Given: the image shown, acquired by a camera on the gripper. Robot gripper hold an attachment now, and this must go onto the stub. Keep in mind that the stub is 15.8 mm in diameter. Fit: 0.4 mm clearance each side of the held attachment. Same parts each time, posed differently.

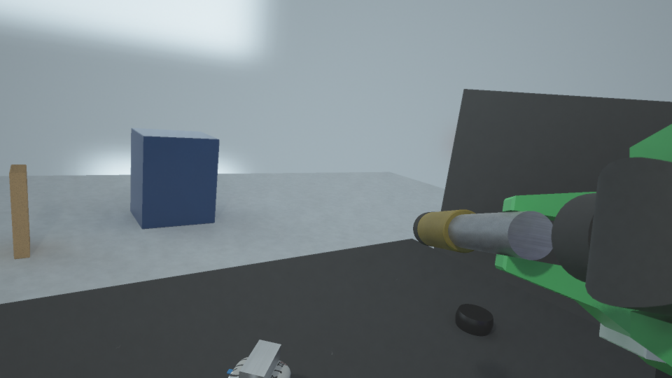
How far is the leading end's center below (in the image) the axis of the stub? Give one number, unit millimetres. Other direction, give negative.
0

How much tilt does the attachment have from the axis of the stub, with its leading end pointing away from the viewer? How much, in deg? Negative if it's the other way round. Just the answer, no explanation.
0.0

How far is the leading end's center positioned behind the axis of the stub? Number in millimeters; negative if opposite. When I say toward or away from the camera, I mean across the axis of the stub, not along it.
0
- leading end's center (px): (594, 238)
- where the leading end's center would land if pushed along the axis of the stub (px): (531, 234)
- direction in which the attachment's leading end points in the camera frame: [-0.04, 0.08, 1.00]

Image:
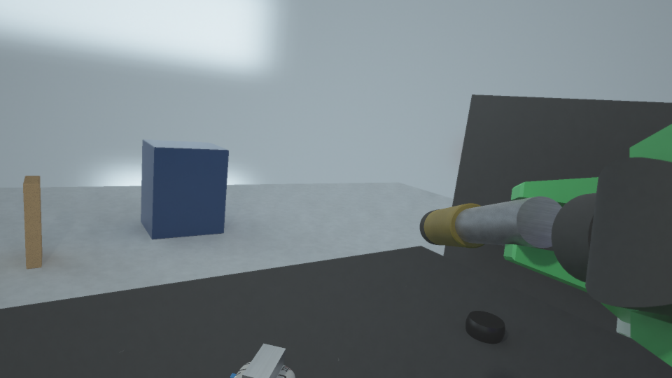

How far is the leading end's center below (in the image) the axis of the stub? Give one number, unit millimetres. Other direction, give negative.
5

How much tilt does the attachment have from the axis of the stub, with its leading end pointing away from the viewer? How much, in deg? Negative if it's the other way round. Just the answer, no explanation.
-1.3

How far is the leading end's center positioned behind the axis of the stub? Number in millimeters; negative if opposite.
1
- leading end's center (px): (594, 238)
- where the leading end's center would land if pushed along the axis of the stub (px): (545, 237)
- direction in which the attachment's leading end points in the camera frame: [-0.04, 0.08, 1.00]

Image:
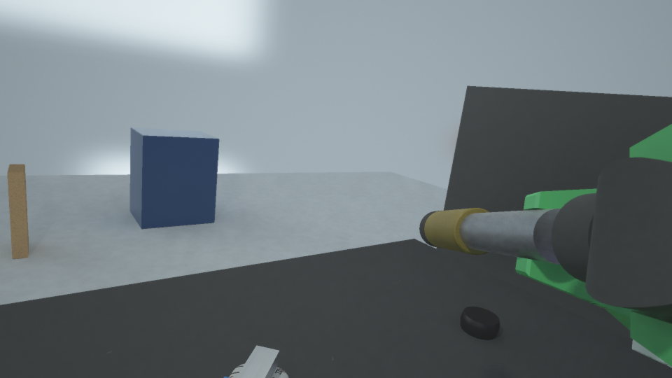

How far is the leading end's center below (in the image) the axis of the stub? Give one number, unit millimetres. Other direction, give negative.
0

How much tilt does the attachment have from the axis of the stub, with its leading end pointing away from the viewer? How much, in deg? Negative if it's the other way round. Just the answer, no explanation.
0.0

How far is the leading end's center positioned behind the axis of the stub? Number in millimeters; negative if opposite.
0
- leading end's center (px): (594, 238)
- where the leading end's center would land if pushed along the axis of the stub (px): (560, 236)
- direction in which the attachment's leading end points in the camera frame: [-0.04, 0.08, 1.00]

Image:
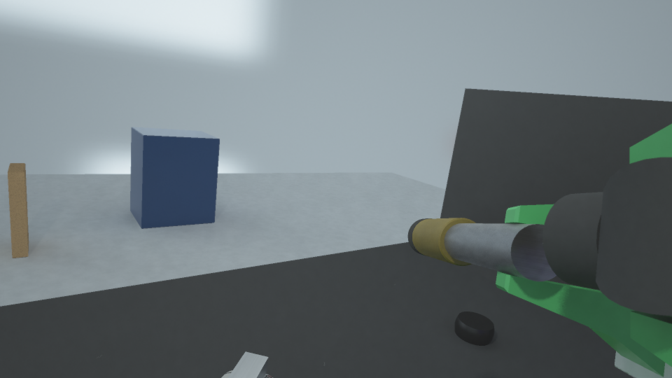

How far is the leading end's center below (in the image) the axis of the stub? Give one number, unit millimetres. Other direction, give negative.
-5

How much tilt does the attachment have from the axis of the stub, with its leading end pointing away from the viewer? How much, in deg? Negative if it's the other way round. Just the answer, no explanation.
-16.8

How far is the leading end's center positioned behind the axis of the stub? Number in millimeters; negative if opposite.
2
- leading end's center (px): (576, 239)
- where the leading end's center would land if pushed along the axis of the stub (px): (547, 237)
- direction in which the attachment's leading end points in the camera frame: [-0.33, 0.07, 0.94]

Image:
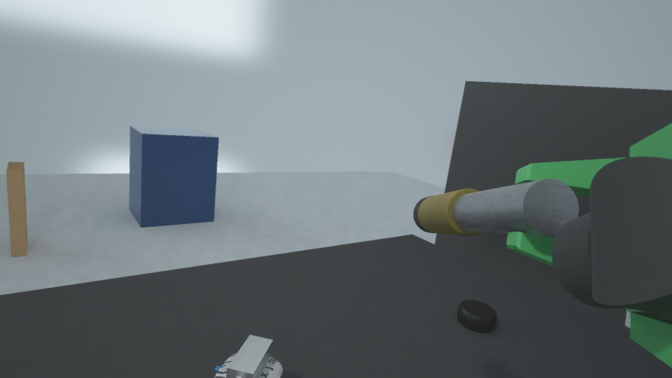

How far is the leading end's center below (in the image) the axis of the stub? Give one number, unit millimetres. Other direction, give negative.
14

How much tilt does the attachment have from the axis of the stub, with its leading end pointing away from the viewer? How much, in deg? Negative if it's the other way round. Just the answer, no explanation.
-0.4

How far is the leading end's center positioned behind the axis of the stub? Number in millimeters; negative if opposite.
4
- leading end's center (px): (595, 260)
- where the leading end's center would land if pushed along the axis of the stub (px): (566, 256)
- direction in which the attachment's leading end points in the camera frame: [-0.06, 0.29, 0.95]
